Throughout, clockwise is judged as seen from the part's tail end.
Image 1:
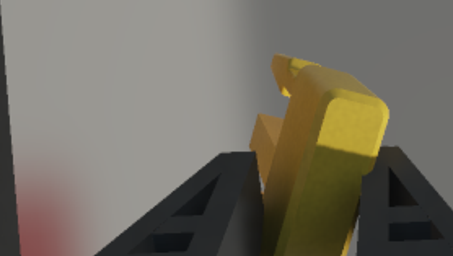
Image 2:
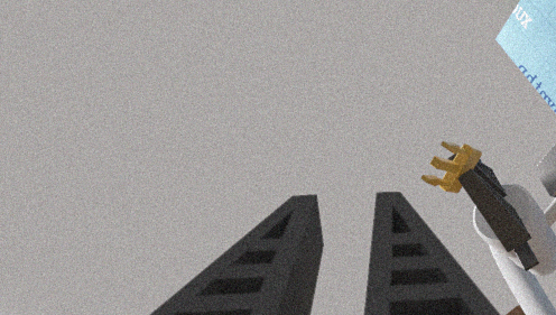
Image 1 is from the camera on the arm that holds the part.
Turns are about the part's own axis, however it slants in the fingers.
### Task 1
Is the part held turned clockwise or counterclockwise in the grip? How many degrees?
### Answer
clockwise, 20°
